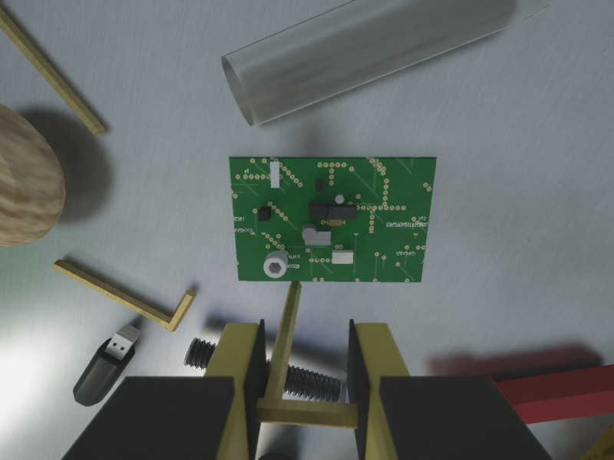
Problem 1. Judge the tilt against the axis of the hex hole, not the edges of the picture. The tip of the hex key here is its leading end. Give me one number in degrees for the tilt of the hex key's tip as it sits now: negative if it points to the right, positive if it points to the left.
-3°

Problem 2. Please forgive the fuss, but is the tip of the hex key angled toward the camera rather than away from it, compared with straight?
Yes

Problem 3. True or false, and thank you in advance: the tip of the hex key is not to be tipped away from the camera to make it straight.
False

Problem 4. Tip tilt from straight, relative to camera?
2° toward the camera.

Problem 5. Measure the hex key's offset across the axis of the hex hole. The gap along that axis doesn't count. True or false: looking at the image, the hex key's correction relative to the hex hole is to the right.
False

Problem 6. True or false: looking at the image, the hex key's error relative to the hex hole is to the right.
True

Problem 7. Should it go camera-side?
Yes.

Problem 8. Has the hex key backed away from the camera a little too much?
Yes
